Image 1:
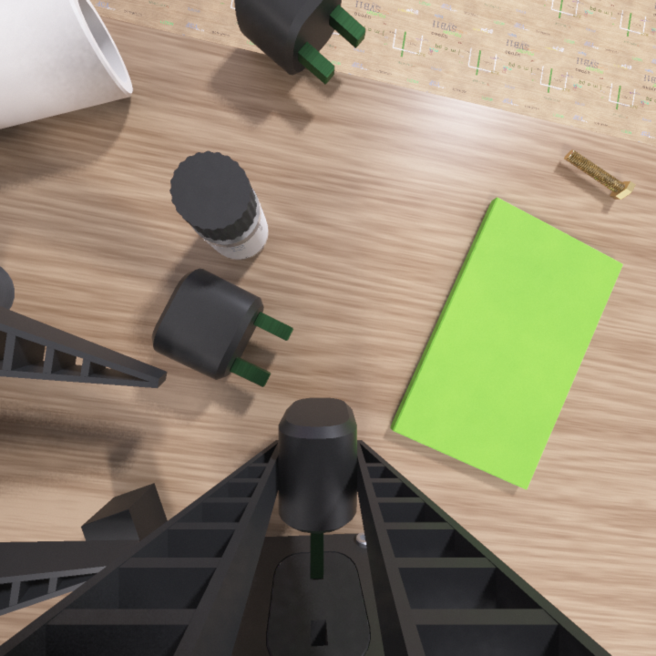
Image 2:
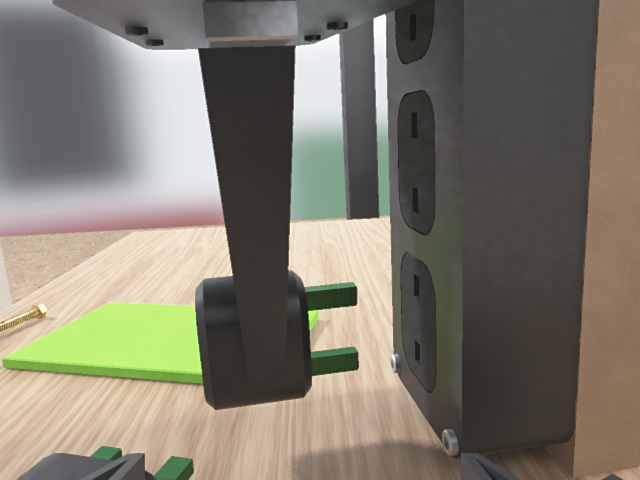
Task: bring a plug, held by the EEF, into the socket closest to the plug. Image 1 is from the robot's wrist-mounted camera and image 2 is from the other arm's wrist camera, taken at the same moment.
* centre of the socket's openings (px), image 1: (317, 598)
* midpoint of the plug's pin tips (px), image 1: (318, 543)
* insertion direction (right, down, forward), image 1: [-0.02, 1.00, 0.00]
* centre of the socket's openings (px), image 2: (416, 320)
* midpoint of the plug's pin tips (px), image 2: (356, 326)
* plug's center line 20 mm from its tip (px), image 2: (293, 334)
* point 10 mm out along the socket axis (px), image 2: (386, 323)
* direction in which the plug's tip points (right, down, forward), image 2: [0.98, -0.09, 0.16]
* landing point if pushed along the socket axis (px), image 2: (416, 319)
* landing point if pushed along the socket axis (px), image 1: (317, 598)
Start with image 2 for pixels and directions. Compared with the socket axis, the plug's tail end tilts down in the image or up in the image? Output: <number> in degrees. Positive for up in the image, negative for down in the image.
-0.6
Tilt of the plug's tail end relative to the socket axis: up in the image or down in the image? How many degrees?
0.6° down
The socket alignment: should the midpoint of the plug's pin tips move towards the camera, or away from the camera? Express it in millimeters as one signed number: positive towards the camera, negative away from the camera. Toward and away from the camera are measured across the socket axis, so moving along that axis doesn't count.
-0.1
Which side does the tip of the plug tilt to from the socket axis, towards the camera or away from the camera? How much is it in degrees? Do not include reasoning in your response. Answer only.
1.1° away
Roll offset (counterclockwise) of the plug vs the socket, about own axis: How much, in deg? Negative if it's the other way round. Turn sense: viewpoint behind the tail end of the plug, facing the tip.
-4.7
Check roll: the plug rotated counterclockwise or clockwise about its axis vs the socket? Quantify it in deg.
4.7° clockwise
